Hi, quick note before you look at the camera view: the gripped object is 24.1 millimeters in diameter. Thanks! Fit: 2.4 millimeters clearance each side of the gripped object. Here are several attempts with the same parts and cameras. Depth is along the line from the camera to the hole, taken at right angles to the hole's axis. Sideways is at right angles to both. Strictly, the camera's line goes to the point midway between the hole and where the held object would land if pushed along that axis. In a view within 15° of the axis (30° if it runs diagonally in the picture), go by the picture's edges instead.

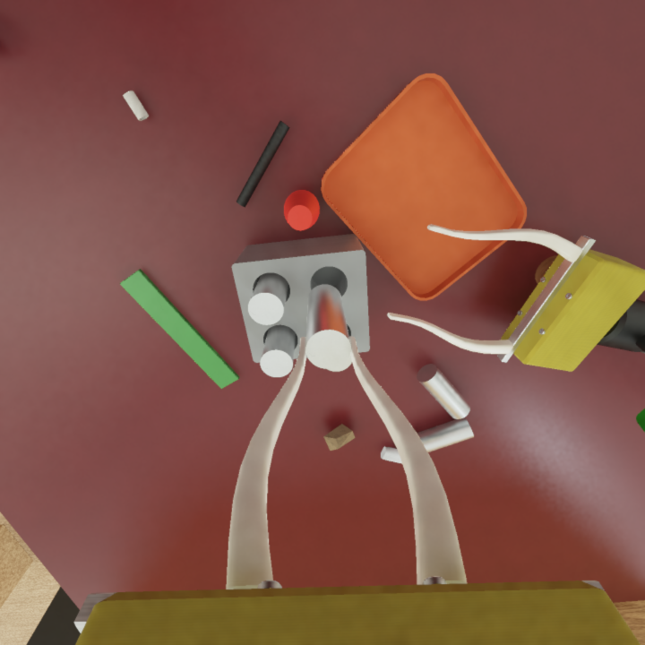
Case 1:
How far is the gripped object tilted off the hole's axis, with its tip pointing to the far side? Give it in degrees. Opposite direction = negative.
0.0
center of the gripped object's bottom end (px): (324, 300)
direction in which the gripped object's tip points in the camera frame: [-0.02, -0.45, 0.89]

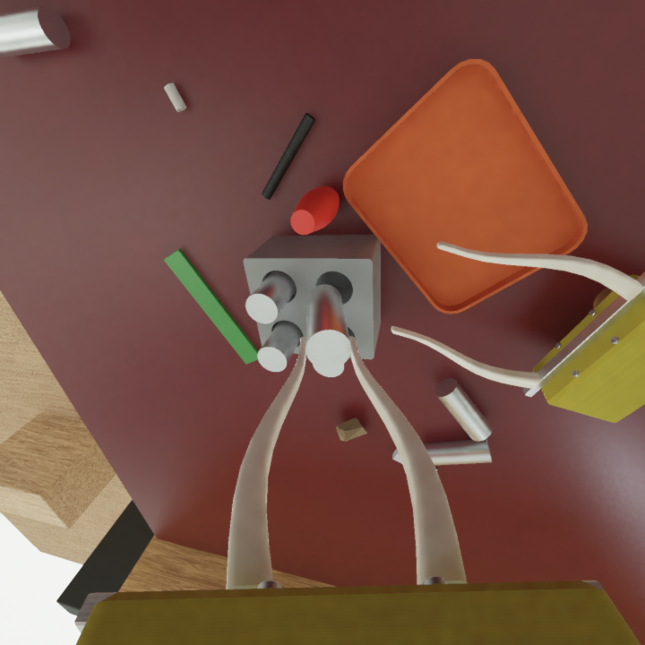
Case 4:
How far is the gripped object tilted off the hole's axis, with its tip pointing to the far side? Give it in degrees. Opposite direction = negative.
11.5
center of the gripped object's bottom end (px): (324, 300)
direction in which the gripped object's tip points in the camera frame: [-0.02, -0.45, 0.89]

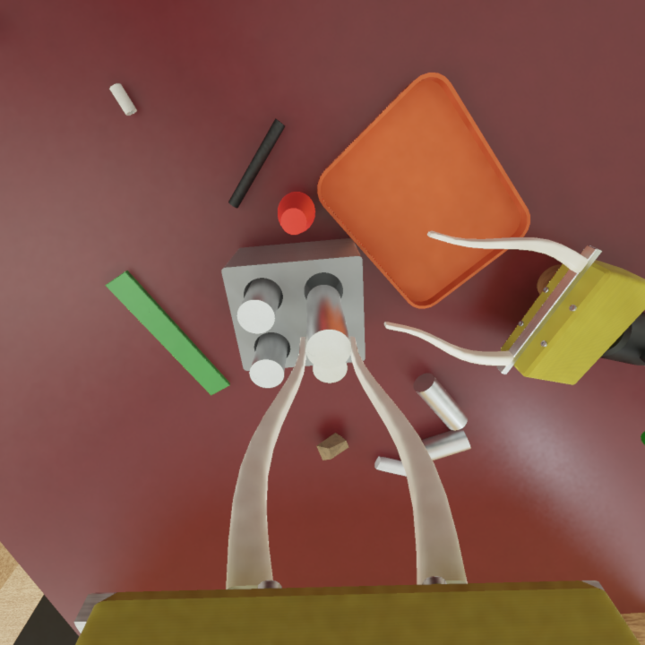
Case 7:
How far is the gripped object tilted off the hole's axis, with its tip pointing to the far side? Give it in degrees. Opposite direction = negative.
0.3
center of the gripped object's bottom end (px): (323, 300)
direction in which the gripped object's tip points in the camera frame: [-0.04, -0.44, 0.90]

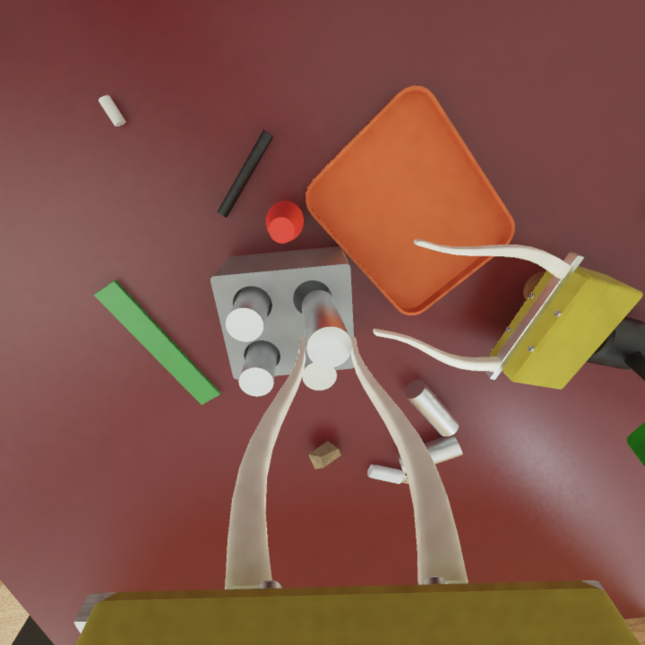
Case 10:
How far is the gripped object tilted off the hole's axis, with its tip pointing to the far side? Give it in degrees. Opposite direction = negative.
3.3
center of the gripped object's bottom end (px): (318, 306)
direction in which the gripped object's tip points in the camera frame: [-0.10, -0.37, 0.93]

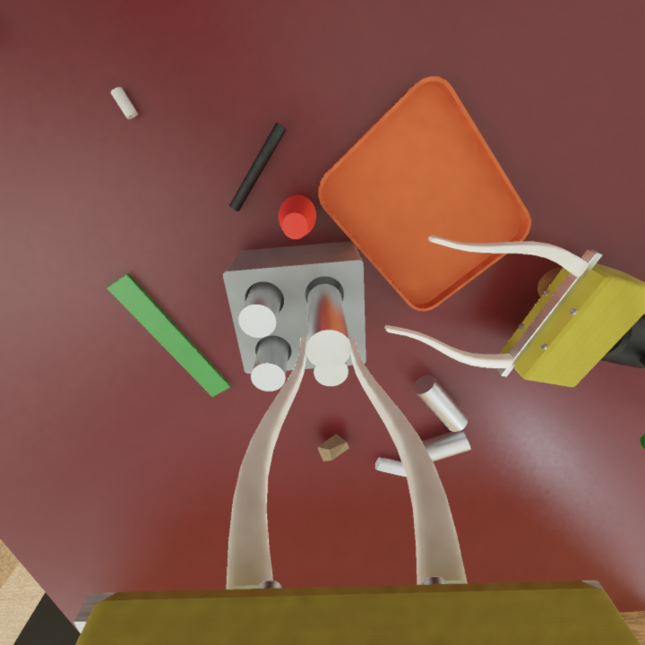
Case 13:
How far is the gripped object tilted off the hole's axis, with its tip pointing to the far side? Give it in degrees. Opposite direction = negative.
0.0
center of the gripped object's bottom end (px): (324, 299)
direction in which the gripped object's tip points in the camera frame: [-0.02, -0.45, 0.89]

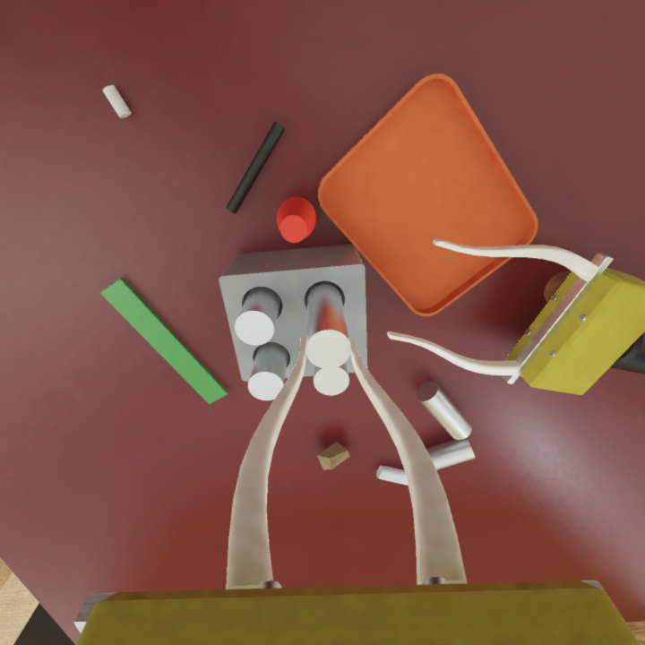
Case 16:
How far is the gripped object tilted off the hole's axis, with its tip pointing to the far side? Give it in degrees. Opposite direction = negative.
0.0
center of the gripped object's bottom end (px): (324, 300)
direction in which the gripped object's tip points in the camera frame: [-0.02, -0.45, 0.89]

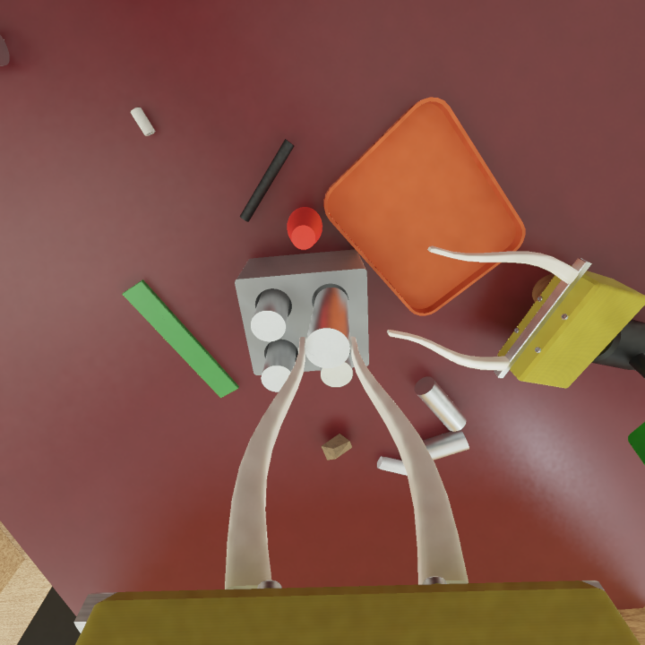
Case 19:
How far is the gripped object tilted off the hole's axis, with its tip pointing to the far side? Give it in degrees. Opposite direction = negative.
3.1
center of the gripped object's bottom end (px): (331, 303)
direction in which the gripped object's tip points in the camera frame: [0.06, -0.41, 0.91]

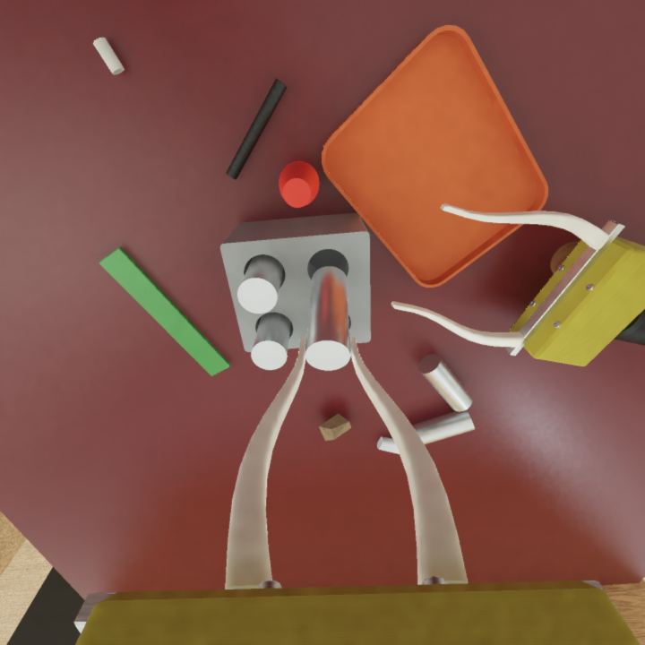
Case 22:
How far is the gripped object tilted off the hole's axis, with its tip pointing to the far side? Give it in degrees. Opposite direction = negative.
-12.6
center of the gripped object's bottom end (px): (329, 281)
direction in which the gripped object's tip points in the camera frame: [0.03, -0.68, 0.73]
